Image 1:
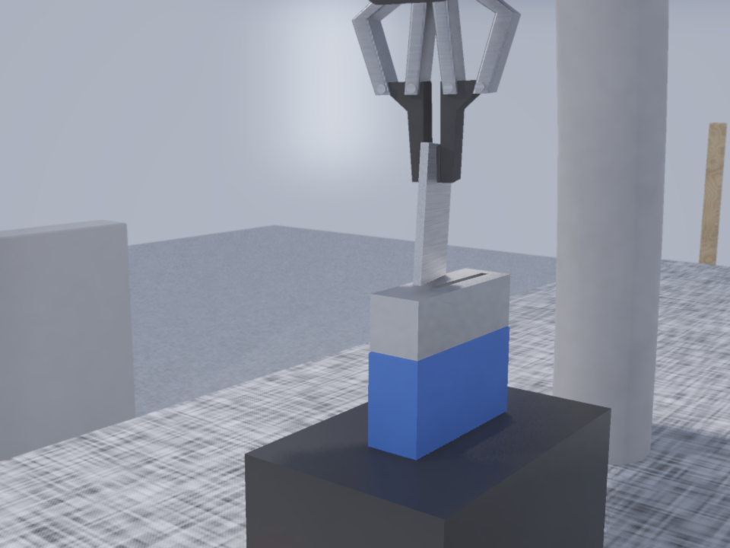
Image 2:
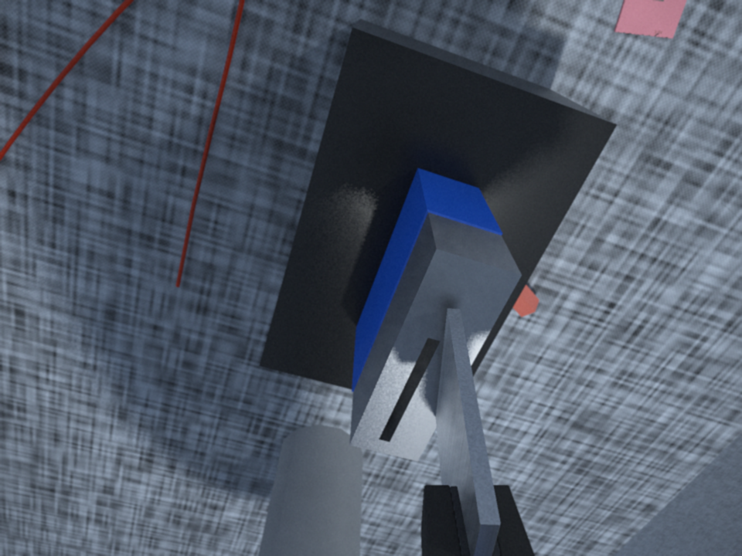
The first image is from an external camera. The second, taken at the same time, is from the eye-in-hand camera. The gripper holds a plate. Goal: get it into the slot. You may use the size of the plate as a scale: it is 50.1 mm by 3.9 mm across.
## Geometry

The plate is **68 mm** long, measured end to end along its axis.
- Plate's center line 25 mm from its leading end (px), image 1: x=433, y=230
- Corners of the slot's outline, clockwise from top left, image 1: x=430, y=287, x=481, y=272, x=488, y=273, x=437, y=288
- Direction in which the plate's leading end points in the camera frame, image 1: [-0.05, 0.99, 0.13]

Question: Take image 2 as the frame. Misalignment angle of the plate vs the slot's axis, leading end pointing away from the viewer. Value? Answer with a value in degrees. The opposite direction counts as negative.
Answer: -3
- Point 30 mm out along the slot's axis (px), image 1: x=462, y=222

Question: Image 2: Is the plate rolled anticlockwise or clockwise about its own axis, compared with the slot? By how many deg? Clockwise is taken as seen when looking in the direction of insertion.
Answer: Anticlockwise, 18°

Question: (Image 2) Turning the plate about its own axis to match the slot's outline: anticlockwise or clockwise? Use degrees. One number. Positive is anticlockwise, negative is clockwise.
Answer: -18
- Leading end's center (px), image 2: x=446, y=367
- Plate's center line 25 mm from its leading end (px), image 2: x=454, y=427
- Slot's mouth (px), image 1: x=460, y=280

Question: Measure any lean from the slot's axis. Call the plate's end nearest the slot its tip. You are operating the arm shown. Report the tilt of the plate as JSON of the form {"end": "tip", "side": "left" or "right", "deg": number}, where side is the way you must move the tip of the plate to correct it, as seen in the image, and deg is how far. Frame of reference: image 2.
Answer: {"end": "tip", "side": "left", "deg": 2}

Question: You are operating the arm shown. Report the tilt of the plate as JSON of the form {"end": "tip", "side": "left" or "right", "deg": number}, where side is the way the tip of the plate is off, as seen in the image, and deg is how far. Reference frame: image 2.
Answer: {"end": "tip", "side": "right", "deg": 2}
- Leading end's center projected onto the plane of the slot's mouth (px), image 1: x=430, y=283

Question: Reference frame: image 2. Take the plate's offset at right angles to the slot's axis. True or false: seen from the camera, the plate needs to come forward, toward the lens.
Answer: False

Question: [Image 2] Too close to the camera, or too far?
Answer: Too close.
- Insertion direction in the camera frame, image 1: [0.00, 0.98, 0.19]
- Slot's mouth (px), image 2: x=407, y=393
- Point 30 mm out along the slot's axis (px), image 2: x=412, y=464
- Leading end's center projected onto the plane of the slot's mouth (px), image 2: x=446, y=364
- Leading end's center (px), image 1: x=430, y=279

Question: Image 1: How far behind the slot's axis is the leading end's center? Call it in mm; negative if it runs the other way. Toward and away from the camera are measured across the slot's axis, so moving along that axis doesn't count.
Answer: -10.2

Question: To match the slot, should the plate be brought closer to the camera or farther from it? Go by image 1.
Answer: Farther
